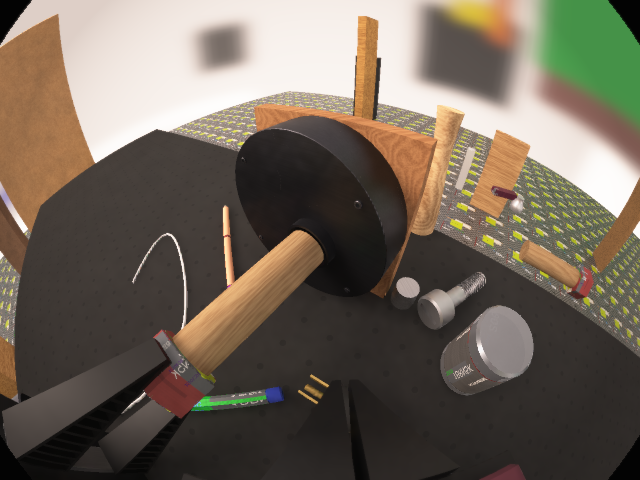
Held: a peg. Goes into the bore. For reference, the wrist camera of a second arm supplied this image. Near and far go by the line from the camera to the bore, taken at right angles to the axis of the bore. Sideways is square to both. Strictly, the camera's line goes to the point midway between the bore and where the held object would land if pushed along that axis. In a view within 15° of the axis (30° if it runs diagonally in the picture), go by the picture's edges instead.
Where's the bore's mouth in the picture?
(306, 247)
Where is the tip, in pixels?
(306, 247)
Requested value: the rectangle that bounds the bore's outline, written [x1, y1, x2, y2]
[290, 228, 324, 264]
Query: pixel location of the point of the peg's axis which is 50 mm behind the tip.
(248, 301)
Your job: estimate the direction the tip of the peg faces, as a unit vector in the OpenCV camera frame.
[0.60, -0.57, 0.56]
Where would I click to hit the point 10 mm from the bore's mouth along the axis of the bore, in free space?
(296, 256)
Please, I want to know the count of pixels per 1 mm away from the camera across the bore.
0.8
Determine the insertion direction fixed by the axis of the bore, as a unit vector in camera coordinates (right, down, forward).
[0.61, -0.57, 0.56]
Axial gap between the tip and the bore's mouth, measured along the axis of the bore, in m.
0.0002 m
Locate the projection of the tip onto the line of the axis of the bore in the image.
(306, 247)
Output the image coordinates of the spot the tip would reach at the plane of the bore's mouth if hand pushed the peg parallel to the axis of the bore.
(307, 247)
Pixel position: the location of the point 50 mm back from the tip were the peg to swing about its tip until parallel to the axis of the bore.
(248, 301)
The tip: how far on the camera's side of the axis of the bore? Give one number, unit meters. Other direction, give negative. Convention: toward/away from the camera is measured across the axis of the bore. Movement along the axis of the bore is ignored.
0.0002
